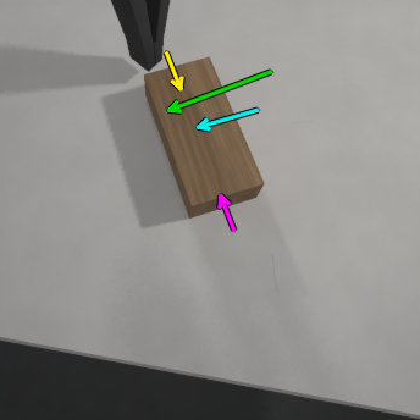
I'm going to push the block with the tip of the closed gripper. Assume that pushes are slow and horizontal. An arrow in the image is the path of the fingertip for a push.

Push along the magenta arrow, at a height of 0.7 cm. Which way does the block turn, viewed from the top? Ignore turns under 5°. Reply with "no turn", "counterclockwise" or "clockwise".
no turn
